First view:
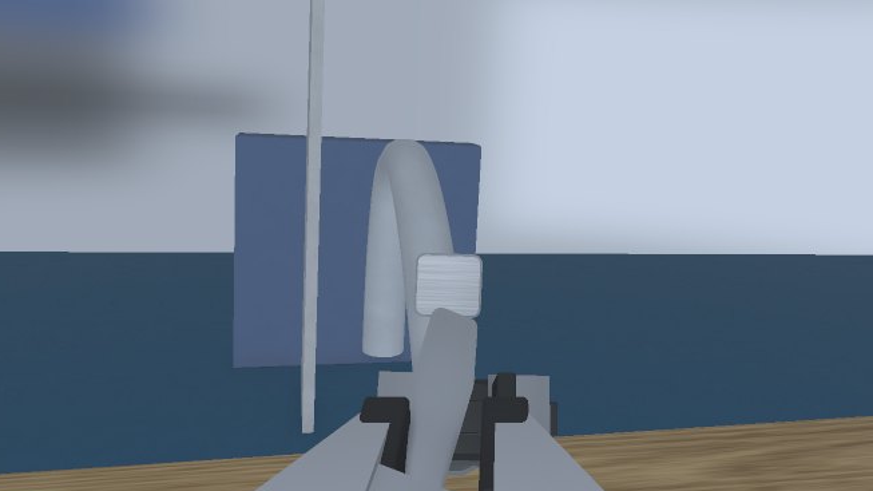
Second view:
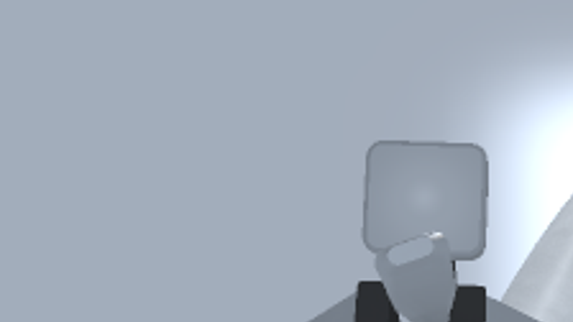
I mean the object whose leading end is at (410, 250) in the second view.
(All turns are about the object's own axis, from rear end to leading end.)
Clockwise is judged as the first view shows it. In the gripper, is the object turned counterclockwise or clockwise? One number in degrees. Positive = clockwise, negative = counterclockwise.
22

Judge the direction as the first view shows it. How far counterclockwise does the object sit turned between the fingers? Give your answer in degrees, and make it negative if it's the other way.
-22

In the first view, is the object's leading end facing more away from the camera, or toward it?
Away
